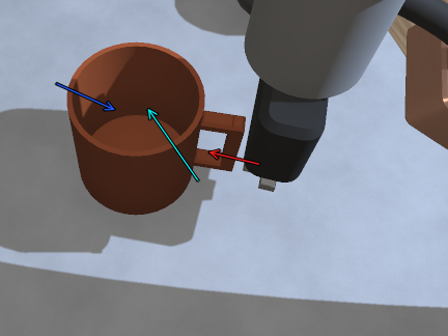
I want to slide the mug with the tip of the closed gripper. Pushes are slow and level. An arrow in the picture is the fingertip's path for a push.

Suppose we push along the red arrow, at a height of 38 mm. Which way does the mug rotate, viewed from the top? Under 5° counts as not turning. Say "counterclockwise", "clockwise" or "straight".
straight
